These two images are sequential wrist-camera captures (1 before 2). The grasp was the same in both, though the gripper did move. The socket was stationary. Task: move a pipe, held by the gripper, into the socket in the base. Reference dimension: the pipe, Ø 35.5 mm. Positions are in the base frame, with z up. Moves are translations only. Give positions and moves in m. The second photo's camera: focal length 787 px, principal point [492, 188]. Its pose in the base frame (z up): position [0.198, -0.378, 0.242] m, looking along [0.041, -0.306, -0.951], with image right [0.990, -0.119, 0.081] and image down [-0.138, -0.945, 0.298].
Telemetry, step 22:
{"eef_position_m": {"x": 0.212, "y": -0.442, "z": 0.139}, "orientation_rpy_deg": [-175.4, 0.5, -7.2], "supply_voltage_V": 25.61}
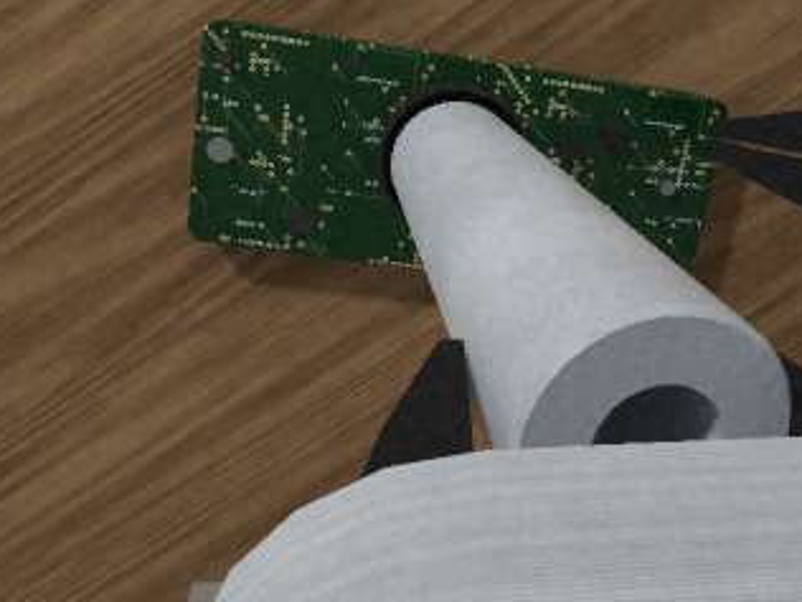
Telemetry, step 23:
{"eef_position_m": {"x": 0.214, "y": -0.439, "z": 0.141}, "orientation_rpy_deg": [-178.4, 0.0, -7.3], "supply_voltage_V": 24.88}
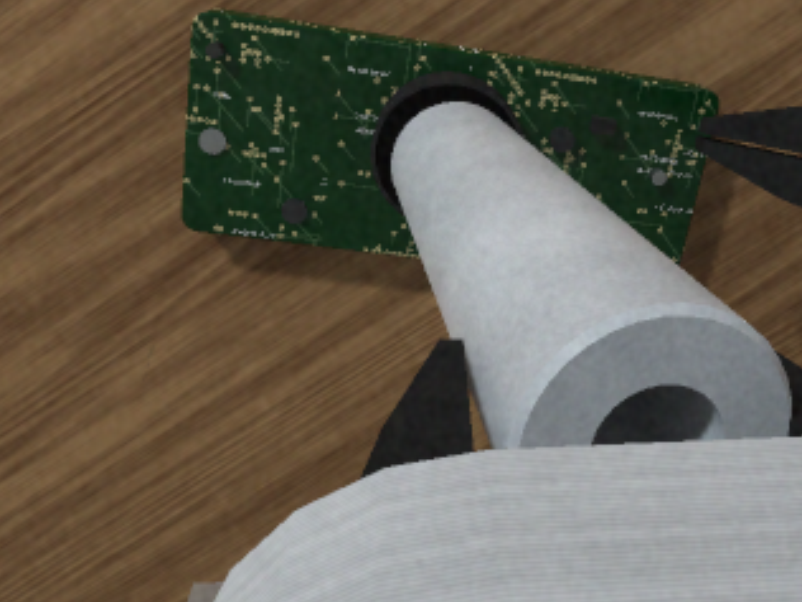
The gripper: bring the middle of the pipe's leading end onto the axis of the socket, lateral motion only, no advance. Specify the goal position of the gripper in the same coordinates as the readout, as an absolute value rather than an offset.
{"x": 0.213, "y": -0.438, "z": 0.141}
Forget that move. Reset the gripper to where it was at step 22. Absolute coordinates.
{"x": 0.212, "y": -0.442, "z": 0.139}
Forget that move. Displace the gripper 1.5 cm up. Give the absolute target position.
{"x": 0.214, "y": -0.439, "z": 0.156}
